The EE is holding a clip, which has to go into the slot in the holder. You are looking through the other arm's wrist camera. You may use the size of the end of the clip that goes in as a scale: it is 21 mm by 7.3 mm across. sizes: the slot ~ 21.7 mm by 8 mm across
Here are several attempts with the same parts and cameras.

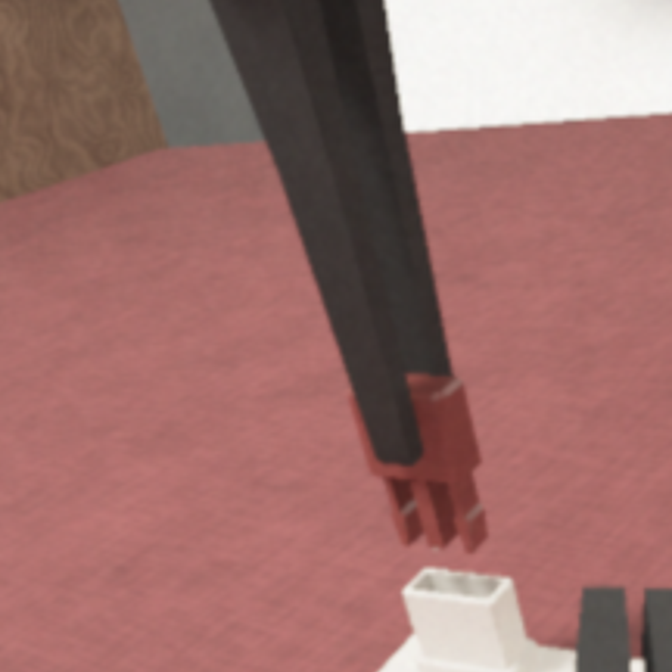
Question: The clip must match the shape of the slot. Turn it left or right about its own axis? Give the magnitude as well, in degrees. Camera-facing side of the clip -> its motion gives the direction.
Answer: 0°
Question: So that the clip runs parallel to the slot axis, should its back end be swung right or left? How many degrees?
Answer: 0°
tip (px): [445, 541]

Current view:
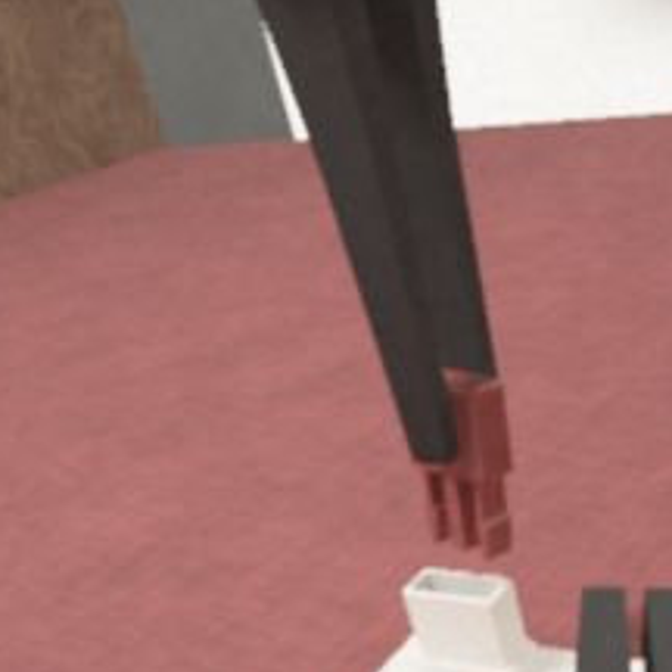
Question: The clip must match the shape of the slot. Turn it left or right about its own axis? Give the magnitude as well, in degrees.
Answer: right, 16°
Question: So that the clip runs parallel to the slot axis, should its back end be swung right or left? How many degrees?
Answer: left, 6°
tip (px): [471, 545]

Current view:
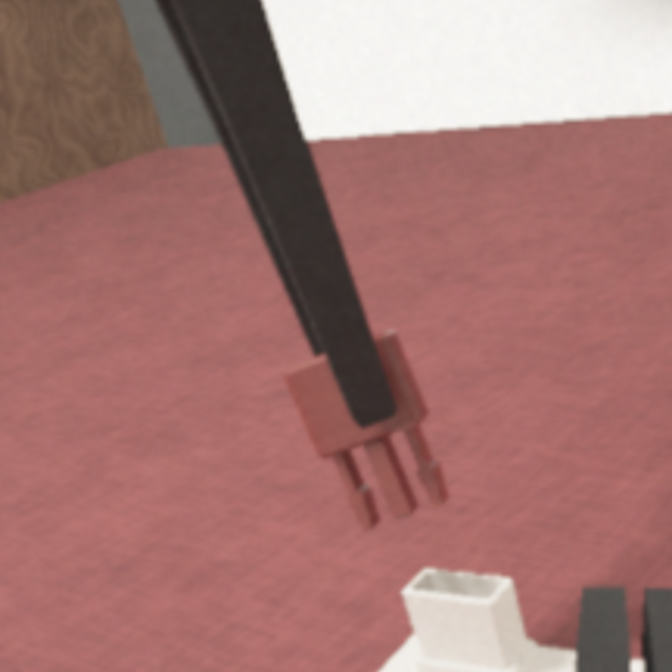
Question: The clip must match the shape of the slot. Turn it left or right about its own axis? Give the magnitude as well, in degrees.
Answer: left, 25°
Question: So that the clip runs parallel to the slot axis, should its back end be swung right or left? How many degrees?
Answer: right, 7°
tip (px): [407, 513]

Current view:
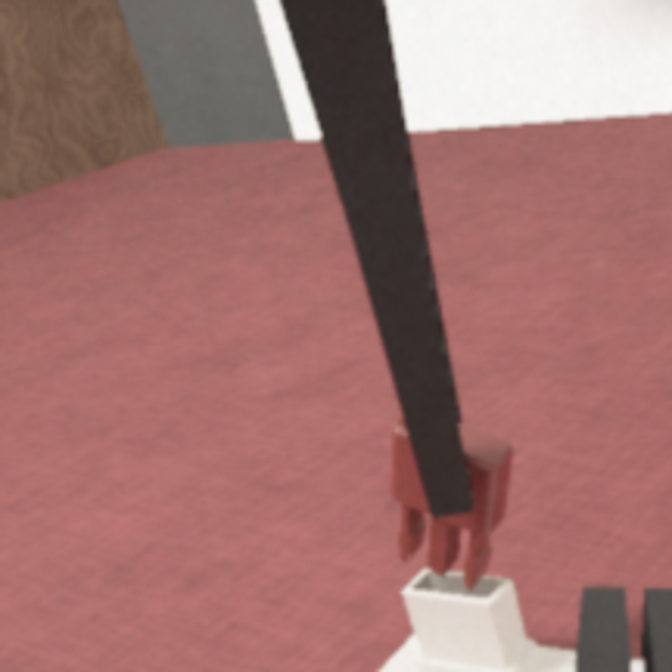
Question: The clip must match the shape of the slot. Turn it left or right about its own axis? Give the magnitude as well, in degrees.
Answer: left, 1°
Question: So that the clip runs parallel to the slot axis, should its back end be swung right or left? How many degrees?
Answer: left, 14°
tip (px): [443, 565]

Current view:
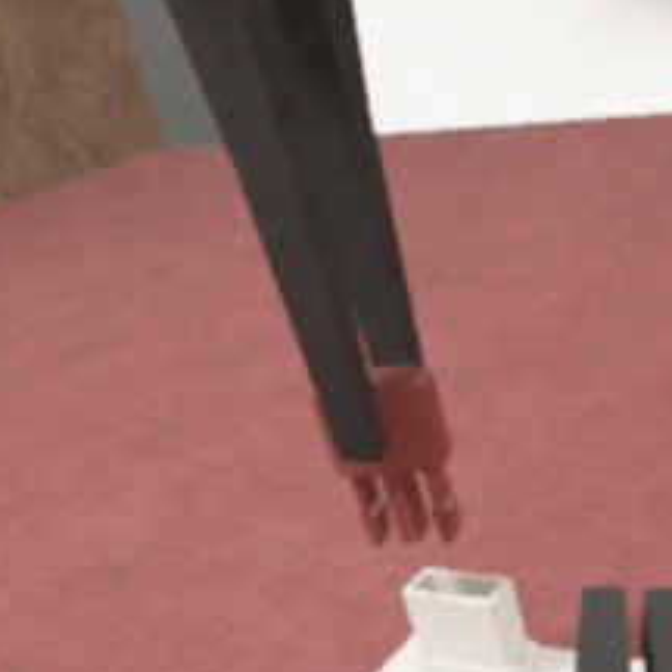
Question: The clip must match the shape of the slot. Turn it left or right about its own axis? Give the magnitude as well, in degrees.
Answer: left, 13°
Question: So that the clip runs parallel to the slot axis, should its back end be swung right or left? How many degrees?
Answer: right, 1°
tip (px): [417, 536]

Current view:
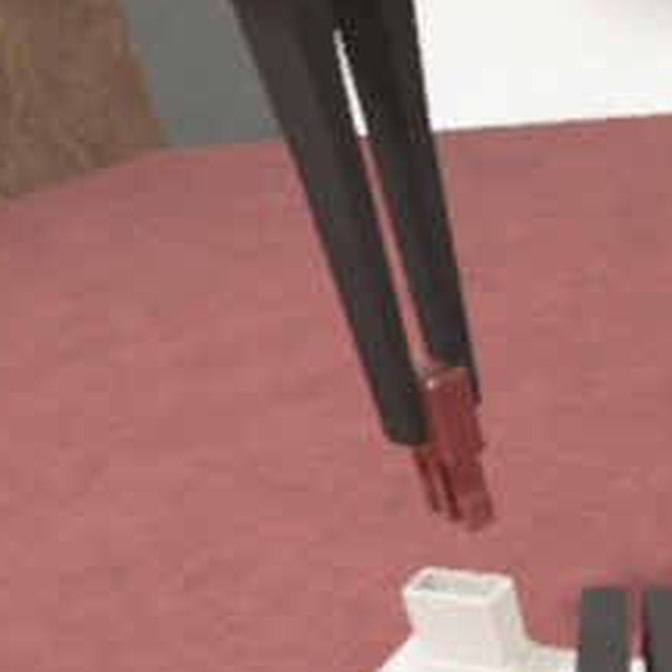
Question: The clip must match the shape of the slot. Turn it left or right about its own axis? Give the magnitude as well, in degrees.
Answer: right, 25°
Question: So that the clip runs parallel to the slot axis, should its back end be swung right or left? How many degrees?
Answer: right, 2°
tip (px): [462, 516]
